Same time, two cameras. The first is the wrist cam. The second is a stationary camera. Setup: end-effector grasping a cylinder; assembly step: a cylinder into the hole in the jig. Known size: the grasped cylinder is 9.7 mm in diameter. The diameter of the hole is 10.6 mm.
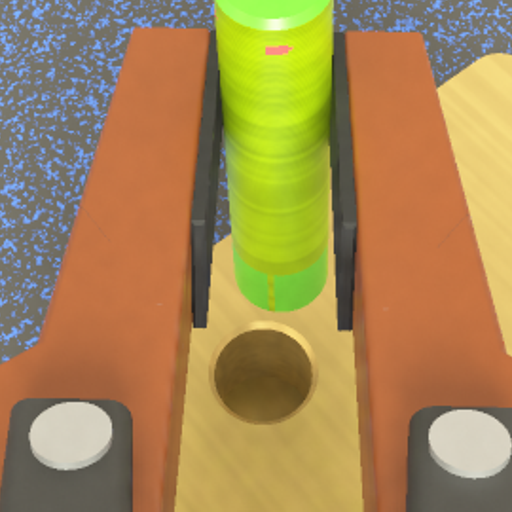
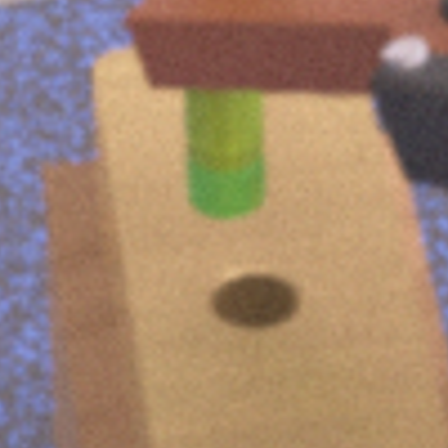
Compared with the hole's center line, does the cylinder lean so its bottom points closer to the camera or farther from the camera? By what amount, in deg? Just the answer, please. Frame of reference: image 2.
farther, 1°

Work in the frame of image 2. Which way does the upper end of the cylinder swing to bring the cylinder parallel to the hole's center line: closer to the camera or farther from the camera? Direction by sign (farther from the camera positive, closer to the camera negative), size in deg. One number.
1

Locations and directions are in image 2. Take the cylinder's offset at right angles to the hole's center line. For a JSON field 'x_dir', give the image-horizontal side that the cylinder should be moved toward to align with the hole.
right

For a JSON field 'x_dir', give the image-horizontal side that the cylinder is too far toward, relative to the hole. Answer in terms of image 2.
left

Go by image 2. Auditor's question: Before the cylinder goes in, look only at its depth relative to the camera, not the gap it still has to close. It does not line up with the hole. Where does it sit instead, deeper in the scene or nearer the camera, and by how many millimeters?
Deeper in the scene, 4 mm

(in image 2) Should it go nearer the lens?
Yes

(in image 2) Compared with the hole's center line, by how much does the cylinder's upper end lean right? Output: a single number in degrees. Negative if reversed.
-1
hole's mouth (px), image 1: [263, 371]
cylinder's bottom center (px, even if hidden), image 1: [281, 272]
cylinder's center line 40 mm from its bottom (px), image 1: [274, 30]
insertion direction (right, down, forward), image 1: [0.01, 0.67, 0.74]
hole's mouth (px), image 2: [255, 296]
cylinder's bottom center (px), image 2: [226, 197]
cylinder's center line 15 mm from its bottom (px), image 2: [223, 101]
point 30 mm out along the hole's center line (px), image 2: [251, 103]
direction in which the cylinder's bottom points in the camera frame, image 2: [0.03, 0.84, 0.54]
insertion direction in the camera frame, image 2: [0.02, 0.85, 0.53]
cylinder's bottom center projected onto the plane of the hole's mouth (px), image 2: [228, 274]
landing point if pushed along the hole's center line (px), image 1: [280, 327]

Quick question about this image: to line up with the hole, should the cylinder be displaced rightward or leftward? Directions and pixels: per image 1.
It should be displaced leftward.

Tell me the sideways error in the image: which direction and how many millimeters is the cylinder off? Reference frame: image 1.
Right, 2 mm

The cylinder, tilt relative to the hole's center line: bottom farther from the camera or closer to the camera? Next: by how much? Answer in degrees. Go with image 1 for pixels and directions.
0°
